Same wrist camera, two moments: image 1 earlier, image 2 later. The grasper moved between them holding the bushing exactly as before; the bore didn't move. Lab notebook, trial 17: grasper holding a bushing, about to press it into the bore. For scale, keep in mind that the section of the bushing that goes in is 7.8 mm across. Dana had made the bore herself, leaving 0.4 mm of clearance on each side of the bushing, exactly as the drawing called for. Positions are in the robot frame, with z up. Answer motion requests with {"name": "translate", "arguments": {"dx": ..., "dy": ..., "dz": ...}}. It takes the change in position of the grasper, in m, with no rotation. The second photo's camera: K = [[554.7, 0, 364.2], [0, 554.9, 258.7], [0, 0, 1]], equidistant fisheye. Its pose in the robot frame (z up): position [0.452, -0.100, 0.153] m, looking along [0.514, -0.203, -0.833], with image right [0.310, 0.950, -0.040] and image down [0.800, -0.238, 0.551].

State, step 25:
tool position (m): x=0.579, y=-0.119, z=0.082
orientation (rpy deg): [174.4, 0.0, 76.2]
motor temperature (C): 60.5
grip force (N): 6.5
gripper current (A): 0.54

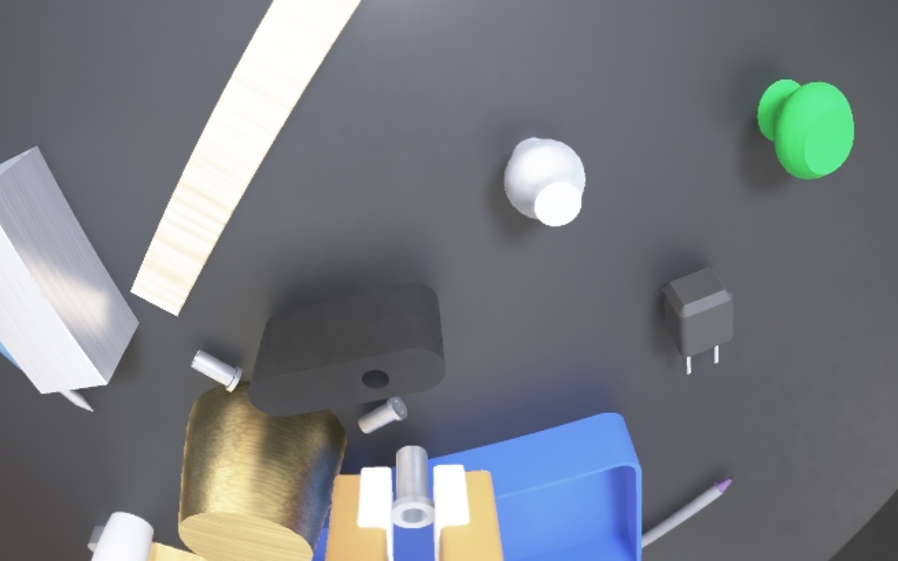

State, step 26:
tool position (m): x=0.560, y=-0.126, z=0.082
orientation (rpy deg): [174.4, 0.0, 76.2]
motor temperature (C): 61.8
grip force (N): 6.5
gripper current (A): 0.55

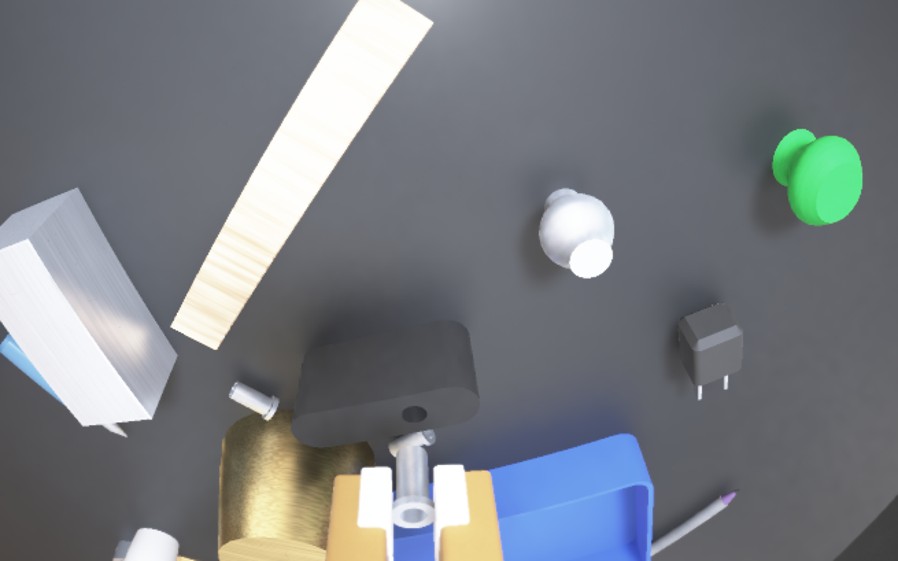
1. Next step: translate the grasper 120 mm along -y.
{"name": "translate", "arguments": {"dx": 0.000, "dy": -0.120, "dz": 0.000}}
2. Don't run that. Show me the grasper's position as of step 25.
x=0.579, y=-0.119, z=0.082
